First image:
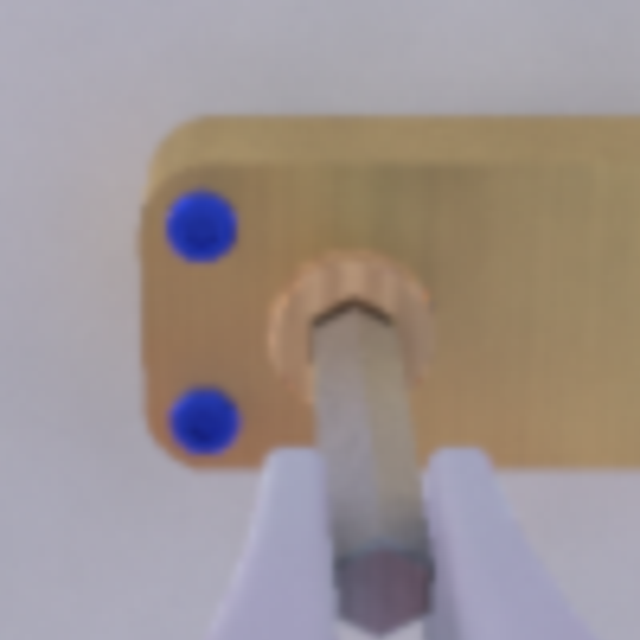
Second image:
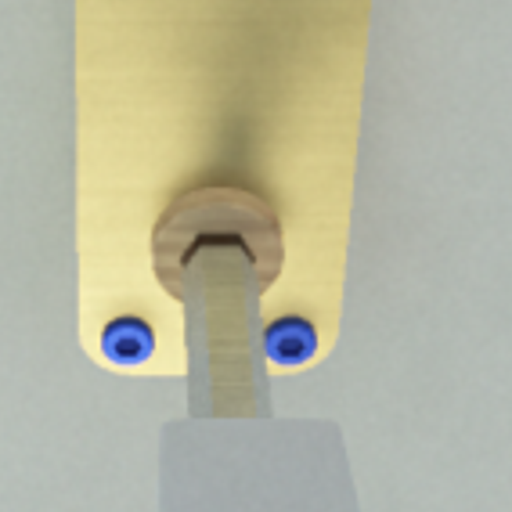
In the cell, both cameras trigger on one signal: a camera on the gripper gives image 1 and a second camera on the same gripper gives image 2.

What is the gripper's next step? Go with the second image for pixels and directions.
It's lined up and straight, so push it straight in.
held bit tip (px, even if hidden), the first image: x=354, y=350
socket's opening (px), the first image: x=353, y=340
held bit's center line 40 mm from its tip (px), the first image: x=380, y=582
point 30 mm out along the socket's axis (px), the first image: x=369, y=500
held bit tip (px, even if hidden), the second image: x=218, y=271
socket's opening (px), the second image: x=217, y=260
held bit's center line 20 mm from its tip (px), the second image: x=228, y=388
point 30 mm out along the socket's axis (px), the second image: x=232, y=442
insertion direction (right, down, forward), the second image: [0.00, -0.65, 0.76]
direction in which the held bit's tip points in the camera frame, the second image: [0.00, -0.64, 0.77]
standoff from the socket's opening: 2.0 mm
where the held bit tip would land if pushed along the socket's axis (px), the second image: x=218, y=260
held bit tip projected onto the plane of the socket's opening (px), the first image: x=353, y=340
